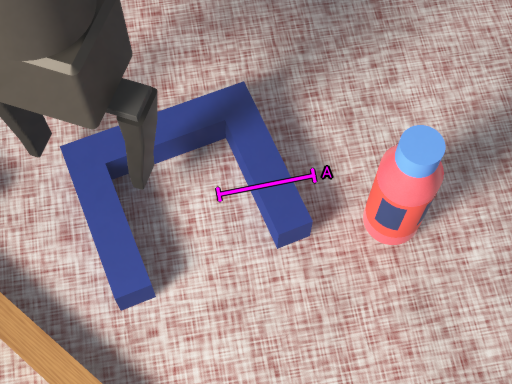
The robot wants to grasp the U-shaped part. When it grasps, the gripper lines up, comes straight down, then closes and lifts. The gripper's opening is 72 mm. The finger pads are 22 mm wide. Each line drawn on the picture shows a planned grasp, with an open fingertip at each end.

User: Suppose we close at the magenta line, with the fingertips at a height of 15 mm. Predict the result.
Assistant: It's held firmly, and lifts cleanly.

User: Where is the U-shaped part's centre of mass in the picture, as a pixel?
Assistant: [178, 175]
